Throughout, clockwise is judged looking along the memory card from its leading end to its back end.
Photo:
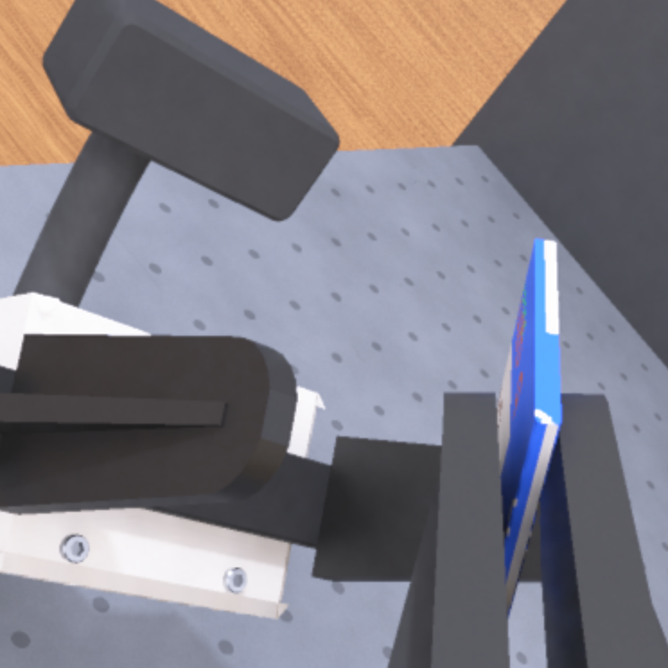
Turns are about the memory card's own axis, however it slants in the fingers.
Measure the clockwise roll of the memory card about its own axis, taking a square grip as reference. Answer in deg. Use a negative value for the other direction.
-8.6
